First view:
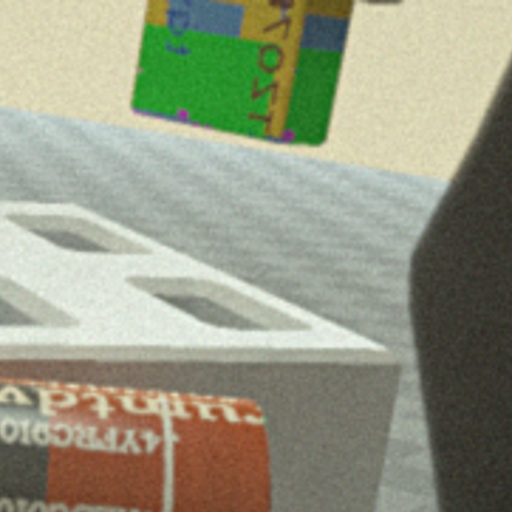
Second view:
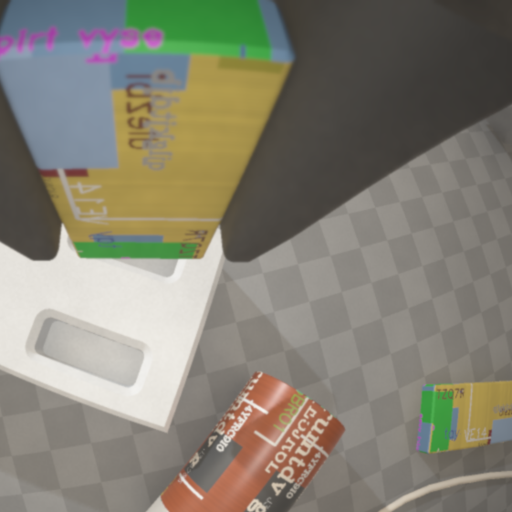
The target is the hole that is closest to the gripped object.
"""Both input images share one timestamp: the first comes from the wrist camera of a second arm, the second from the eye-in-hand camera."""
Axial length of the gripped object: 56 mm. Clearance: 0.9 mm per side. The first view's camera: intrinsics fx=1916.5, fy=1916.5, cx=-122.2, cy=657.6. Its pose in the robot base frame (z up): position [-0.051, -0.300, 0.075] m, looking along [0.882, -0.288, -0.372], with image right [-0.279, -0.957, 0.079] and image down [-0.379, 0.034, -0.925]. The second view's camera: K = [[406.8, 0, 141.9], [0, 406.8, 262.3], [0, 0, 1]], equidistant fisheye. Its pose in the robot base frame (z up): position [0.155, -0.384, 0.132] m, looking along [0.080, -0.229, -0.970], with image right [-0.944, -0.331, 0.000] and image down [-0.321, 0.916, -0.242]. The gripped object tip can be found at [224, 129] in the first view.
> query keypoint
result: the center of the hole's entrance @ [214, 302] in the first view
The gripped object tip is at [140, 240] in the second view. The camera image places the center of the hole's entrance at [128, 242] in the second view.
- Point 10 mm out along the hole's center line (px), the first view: [225, 222]
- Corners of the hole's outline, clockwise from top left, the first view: [133, 279], [204, 280], [302, 327], [225, 326]
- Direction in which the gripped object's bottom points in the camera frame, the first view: [-0.12, 0.93, 0.35]
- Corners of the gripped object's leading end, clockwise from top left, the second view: [82, 224], [199, 224], [200, 256], [80, 256]
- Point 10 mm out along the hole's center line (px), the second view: [126, 230]
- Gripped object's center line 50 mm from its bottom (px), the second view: [142, 62]
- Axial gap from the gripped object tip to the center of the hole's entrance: 21.7 mm
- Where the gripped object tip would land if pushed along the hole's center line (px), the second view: [141, 265]
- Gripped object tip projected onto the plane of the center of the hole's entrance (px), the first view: [198, 310]
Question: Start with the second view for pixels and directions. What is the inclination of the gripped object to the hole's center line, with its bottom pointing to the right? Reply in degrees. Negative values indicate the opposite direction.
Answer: -1
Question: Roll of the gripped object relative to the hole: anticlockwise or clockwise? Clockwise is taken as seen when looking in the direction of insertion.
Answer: Anticlockwise
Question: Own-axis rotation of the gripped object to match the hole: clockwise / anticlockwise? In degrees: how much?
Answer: Clockwise, 19°
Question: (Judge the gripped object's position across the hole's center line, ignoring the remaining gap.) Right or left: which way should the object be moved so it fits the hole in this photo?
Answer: left
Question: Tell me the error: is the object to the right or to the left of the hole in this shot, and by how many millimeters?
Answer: To the right, 3.0 millimeters
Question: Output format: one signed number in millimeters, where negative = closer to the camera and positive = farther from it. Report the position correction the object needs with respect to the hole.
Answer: 6.3
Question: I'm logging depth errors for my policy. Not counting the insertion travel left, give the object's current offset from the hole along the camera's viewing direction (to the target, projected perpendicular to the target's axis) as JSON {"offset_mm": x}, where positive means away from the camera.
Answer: {"offset_mm": -6.3}
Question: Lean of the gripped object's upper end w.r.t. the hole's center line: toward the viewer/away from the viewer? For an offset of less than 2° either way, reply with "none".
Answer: Away
